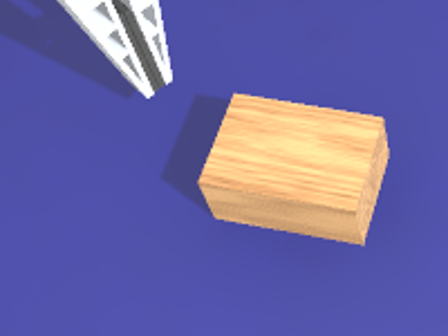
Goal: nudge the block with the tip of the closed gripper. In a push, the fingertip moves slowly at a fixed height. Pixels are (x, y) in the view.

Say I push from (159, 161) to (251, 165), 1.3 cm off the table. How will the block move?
It slides along with almost no turn.
